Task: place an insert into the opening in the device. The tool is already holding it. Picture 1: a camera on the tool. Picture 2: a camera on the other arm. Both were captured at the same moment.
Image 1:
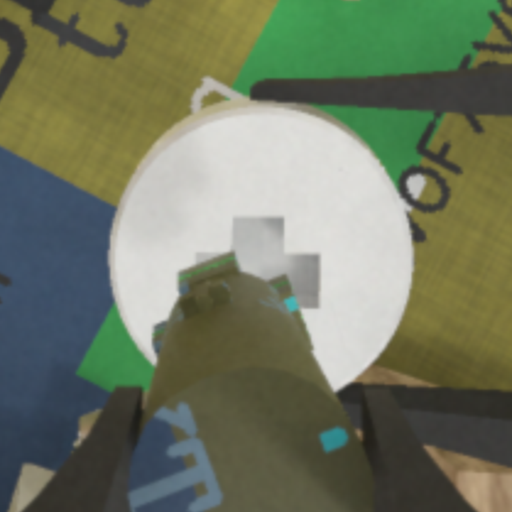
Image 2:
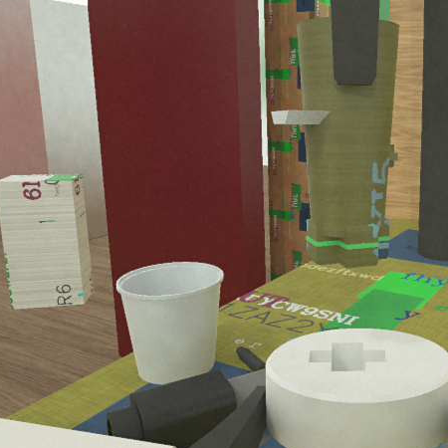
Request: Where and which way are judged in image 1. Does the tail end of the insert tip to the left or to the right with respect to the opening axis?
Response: Right
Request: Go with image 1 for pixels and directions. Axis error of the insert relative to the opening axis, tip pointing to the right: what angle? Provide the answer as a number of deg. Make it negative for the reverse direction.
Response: -3
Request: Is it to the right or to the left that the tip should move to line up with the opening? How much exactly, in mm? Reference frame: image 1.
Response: Right, 4 mm
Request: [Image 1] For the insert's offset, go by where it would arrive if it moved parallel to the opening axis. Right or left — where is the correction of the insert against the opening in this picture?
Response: Right
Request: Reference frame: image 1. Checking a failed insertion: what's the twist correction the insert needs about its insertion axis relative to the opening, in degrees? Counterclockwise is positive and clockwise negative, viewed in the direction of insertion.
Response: -21°
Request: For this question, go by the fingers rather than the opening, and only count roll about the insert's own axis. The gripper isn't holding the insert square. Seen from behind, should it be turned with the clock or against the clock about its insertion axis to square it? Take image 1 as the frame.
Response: It should be turned with the clock.
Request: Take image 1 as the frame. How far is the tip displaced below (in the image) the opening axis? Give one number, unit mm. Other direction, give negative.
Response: 0
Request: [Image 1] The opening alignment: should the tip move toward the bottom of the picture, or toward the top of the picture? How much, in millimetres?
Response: 0 mm
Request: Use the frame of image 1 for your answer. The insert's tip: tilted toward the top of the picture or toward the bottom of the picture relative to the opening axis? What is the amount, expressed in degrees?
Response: 0 degrees
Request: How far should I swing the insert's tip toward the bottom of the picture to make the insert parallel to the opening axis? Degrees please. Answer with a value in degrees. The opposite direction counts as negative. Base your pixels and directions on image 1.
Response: 0
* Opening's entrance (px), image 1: (257, 280)
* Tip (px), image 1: (230, 325)
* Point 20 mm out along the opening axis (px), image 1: (257, 313)
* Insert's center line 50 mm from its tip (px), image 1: (247, 453)
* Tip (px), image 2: (347, 258)
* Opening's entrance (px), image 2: (348, 355)
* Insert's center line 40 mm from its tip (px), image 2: (348, 112)
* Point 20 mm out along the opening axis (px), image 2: (348, 284)
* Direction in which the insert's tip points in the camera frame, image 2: [-0.01, 0.99, 0.15]
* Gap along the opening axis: 26 mm
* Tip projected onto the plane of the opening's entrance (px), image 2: (347, 350)
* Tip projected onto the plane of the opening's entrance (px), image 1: (233, 280)
